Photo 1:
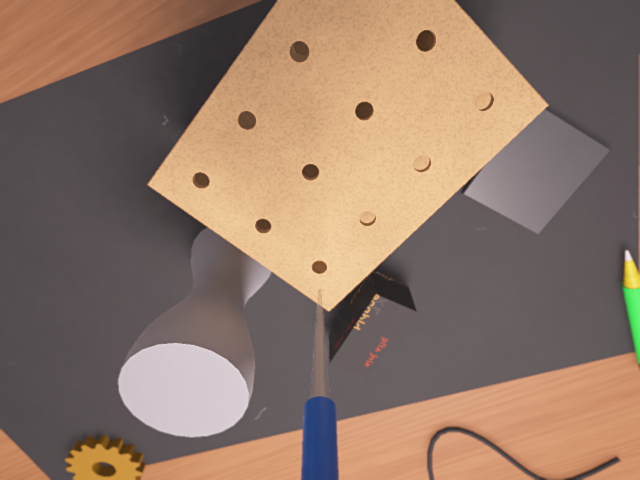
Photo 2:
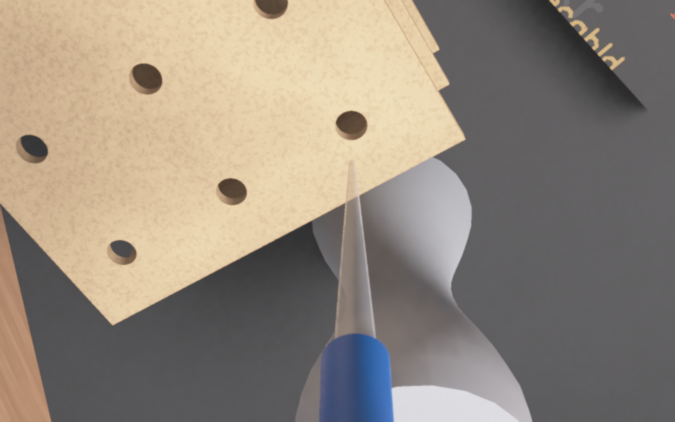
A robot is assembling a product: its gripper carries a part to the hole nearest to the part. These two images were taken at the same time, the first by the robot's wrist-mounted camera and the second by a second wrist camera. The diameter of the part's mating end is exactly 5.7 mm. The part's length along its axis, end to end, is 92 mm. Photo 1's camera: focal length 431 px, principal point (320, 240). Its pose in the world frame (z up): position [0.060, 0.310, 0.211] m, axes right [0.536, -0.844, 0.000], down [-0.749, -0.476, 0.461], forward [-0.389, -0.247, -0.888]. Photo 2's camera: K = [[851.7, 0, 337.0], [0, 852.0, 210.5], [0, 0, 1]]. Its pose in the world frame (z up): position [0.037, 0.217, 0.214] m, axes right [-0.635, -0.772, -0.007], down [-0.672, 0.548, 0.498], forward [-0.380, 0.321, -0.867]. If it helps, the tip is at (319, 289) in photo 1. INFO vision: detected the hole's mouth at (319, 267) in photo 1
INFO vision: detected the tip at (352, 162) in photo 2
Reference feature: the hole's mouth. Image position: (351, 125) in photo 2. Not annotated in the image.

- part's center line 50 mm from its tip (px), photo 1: (319, 391)
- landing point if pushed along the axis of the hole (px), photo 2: (351, 124)
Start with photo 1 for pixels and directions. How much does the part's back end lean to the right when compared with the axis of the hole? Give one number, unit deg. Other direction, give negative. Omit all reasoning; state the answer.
0
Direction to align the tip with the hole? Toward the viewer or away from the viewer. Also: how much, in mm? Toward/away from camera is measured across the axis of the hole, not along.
0.0 mm
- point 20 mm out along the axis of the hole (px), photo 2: (352, 171)
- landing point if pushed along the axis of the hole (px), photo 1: (319, 267)
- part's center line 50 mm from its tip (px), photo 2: (354, 332)
